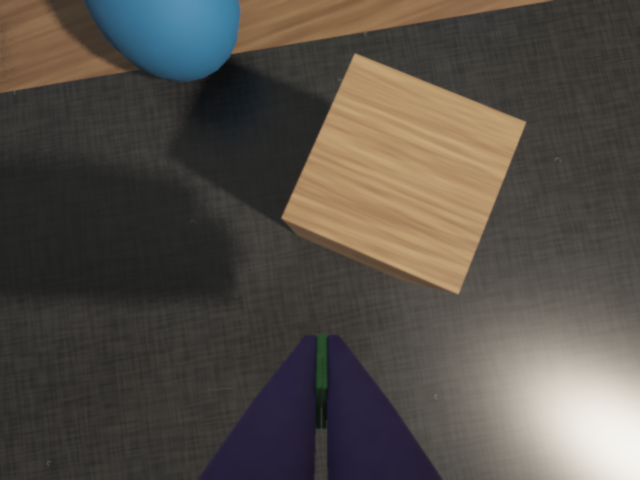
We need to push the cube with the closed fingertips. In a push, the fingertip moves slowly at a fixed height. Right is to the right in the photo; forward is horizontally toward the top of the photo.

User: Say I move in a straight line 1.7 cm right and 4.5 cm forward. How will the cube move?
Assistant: It slides along with almost no turn.
